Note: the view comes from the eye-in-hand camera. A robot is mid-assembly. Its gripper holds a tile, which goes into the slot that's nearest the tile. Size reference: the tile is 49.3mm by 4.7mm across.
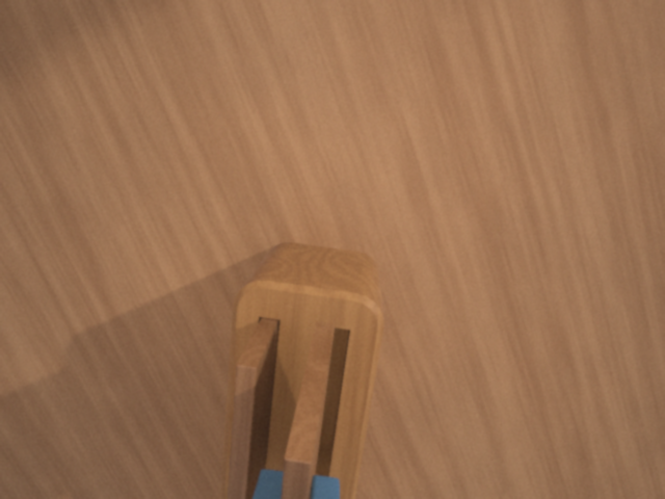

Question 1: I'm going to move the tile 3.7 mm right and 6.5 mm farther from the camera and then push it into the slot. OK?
No. Swing the tile's tail end 10 deg closer to the camera, pivoting on its leading end. Then make that move, and guide it straight in.

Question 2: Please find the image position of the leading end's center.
[317, 395]

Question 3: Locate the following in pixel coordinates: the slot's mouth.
[328, 407]

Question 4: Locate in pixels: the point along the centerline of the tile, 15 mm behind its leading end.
[308, 439]

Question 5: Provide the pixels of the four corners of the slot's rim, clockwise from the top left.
[328, 326], [350, 329], [328, 480], [308, 477]

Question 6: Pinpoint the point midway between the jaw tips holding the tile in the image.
[299, 480]

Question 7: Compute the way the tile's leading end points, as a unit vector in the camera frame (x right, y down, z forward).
[0.10, -0.43, 0.90]

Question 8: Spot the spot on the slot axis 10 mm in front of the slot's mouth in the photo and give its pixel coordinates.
[325, 430]

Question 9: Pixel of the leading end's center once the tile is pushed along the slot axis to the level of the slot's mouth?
[318, 386]

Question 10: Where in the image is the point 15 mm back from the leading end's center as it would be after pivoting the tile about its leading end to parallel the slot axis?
[310, 431]
